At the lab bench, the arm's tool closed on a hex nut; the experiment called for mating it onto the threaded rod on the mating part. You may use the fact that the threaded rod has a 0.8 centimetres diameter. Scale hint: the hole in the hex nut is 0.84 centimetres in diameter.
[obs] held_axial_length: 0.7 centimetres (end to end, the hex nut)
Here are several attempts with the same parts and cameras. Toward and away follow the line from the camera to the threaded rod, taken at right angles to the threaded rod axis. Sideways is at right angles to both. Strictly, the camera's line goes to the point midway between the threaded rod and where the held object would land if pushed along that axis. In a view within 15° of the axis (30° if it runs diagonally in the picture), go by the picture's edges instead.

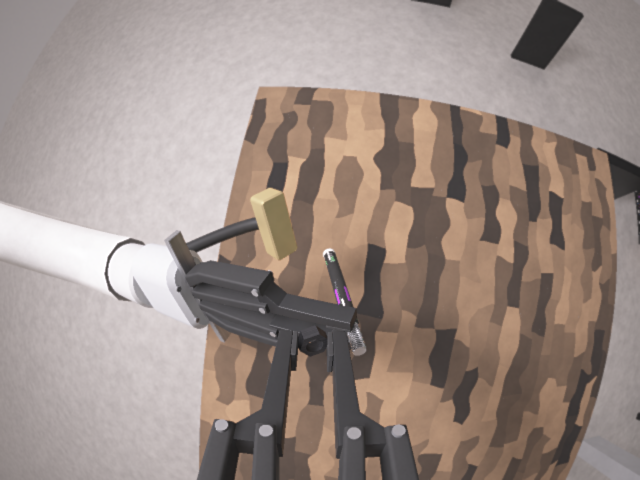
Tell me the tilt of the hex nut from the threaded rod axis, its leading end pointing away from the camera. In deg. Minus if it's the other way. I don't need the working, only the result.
5
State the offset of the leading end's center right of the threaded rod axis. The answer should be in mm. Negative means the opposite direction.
-22.5
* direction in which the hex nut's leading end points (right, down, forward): [-0.30, -0.40, 0.87]
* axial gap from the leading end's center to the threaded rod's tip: 1.4 mm

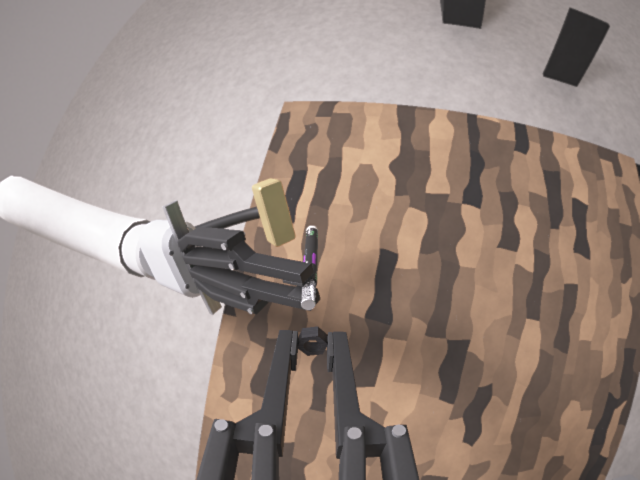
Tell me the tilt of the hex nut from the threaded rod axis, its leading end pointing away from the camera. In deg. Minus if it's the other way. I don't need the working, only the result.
0
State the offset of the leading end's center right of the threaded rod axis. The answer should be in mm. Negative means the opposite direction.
3.0
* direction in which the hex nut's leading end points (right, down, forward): [0.01, -0.43, 0.90]
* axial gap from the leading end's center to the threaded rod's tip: 22.0 mm

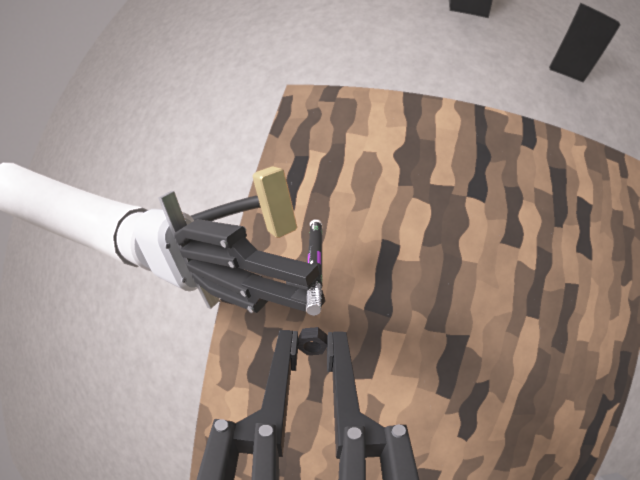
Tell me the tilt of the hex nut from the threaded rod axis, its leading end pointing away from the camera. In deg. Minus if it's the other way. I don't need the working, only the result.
0
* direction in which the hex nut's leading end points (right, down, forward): [0.03, -0.48, 0.87]
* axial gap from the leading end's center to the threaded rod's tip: 14.1 mm

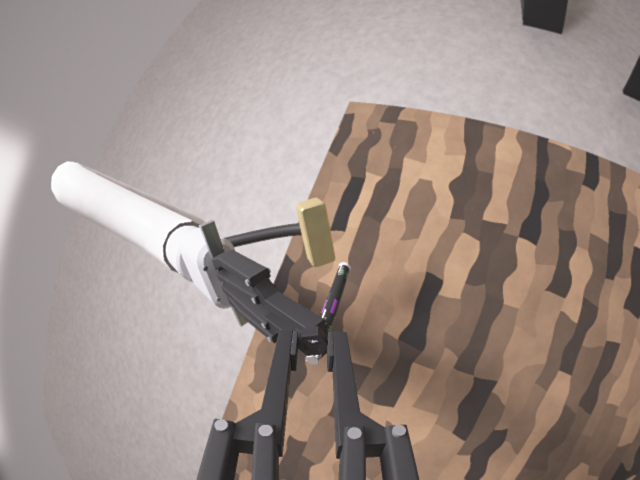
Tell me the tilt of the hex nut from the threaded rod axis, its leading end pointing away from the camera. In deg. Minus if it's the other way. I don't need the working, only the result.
8
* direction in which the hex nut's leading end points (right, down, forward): [0.01, -0.40, 0.92]
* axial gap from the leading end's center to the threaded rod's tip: 5.1 mm

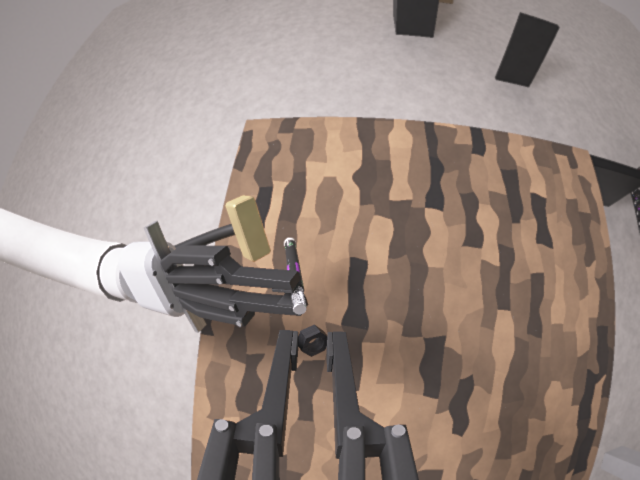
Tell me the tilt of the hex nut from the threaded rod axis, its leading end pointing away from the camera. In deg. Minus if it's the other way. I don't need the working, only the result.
0
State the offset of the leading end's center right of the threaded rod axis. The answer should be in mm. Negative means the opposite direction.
2.6
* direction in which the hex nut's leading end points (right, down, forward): [-0.43, -0.31, 0.85]
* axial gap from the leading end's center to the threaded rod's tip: 29.1 mm

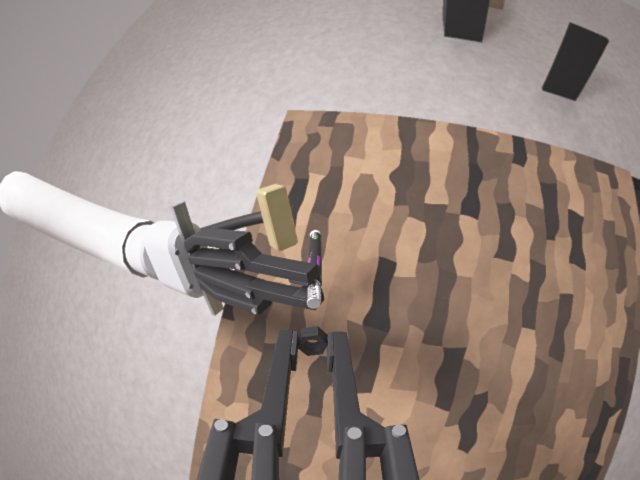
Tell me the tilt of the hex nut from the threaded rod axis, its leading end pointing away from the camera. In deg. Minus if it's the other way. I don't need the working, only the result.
0
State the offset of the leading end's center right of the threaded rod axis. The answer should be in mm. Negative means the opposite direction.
0.0
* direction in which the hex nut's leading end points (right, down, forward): [0.01, -0.40, 0.92]
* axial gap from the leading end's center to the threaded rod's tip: 27.0 mm

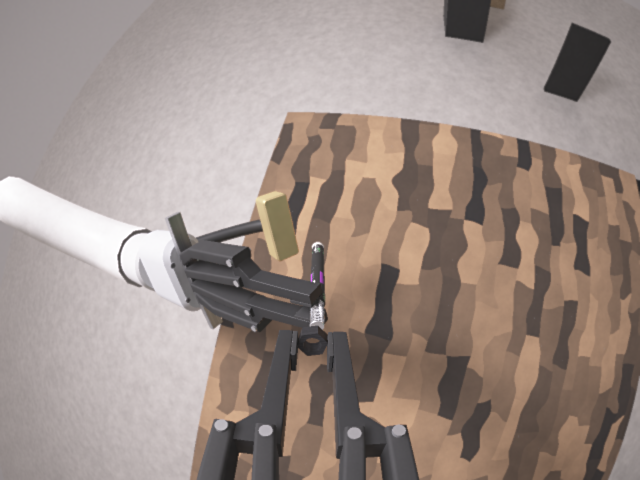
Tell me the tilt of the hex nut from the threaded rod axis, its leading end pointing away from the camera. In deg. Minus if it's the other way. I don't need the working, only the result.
6
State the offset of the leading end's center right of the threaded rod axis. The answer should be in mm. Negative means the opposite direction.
-2.0
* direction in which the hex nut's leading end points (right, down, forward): [0.02, -0.30, 0.95]
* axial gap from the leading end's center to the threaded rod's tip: 12.2 mm

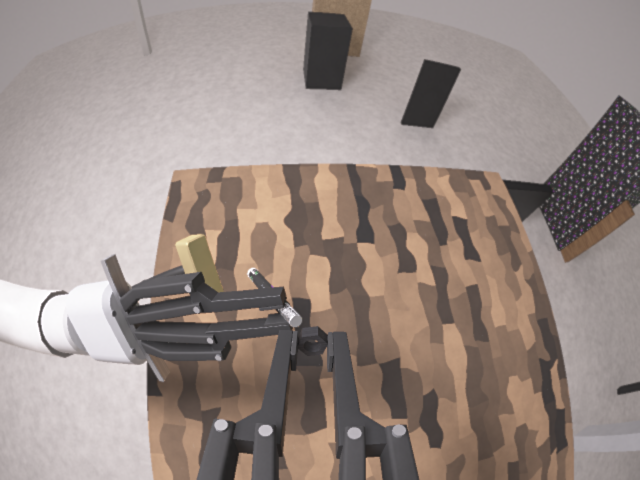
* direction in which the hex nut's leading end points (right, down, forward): [0.01, -0.40, 0.92]
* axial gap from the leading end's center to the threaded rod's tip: 24.2 mm
